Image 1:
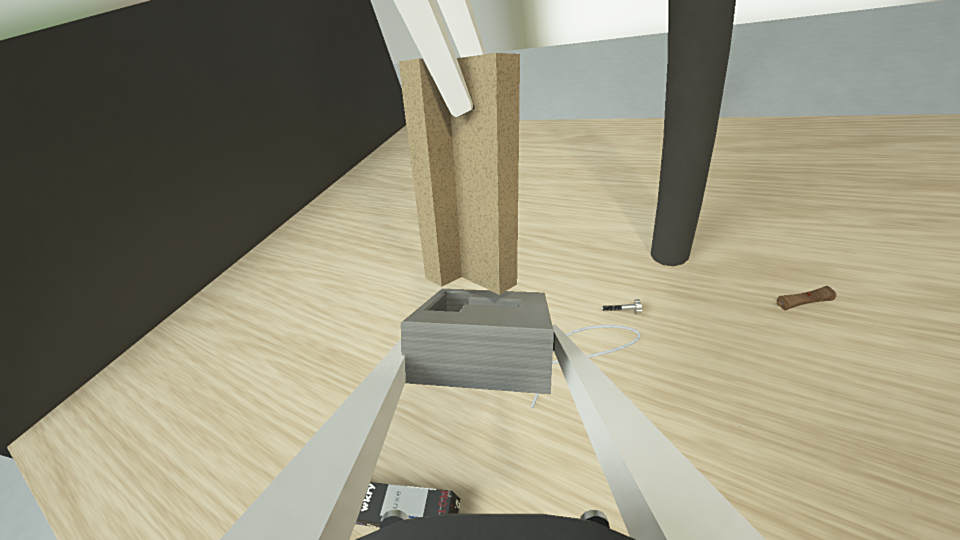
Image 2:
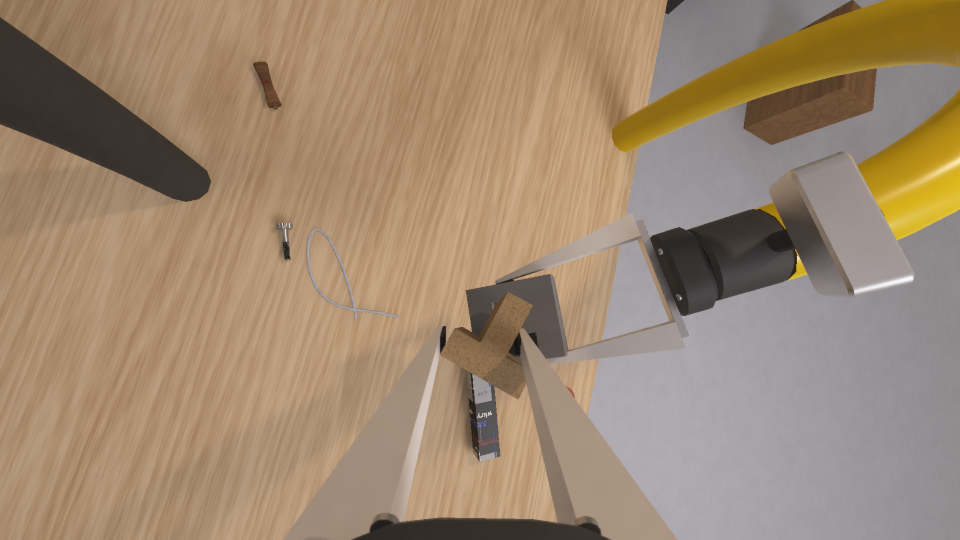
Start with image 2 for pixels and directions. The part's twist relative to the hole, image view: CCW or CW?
CW
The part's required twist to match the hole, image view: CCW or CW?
CCW
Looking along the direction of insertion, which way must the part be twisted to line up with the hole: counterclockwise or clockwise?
counterclockwise
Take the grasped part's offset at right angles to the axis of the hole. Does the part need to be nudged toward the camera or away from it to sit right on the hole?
Toward it
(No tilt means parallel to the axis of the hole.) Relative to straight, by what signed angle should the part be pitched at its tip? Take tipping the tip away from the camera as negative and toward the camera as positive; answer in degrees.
+19°
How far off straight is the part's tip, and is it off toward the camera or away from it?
19°, away from the camera
